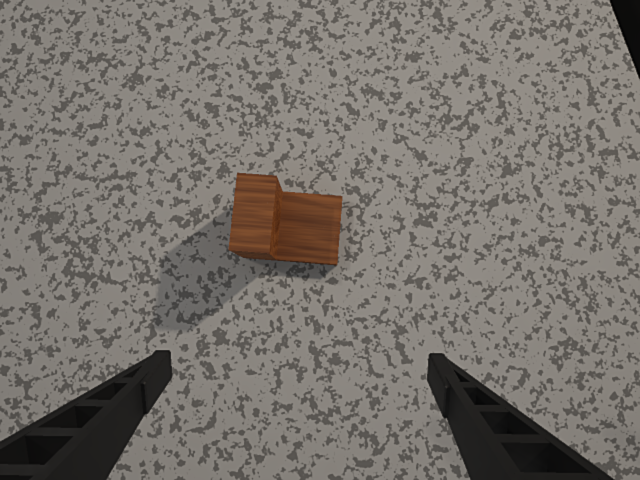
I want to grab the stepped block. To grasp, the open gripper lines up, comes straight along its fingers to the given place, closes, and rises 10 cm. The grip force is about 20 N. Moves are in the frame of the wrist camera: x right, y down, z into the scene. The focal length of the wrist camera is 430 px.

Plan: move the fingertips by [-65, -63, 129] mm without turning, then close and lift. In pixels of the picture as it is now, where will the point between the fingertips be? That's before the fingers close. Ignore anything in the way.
[215, 221]

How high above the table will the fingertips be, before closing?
25 mm

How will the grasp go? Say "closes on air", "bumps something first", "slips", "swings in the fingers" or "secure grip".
secure grip

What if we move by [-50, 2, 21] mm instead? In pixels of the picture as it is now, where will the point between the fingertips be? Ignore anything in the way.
[190, 355]

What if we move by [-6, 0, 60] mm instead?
[294, 332]

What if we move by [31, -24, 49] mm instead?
[364, 291]

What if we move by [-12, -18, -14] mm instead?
[265, 326]
